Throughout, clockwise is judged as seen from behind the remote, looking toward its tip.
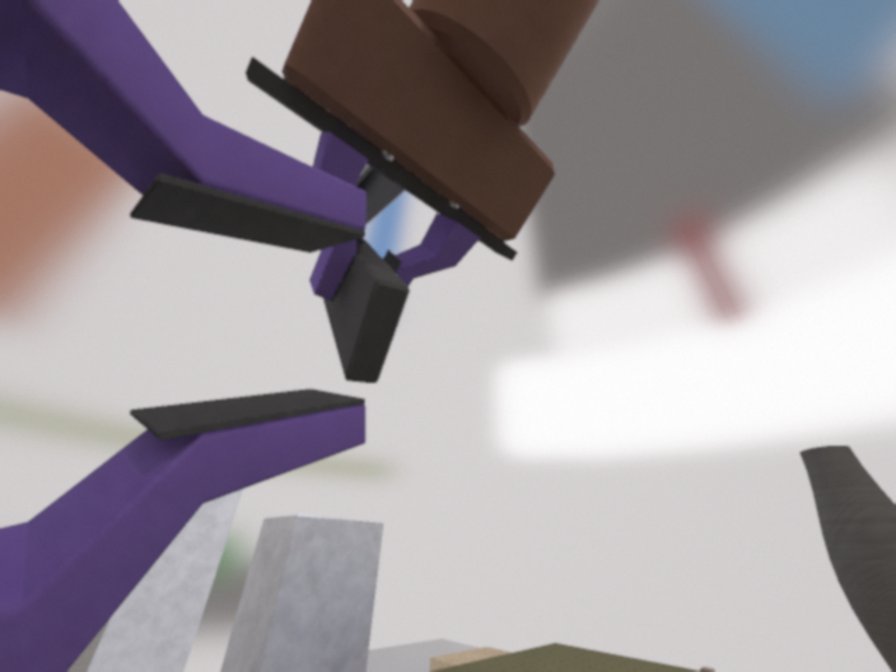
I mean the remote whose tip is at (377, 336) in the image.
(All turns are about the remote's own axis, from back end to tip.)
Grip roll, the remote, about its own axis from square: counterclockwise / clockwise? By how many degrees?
11 degrees clockwise
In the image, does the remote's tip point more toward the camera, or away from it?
toward
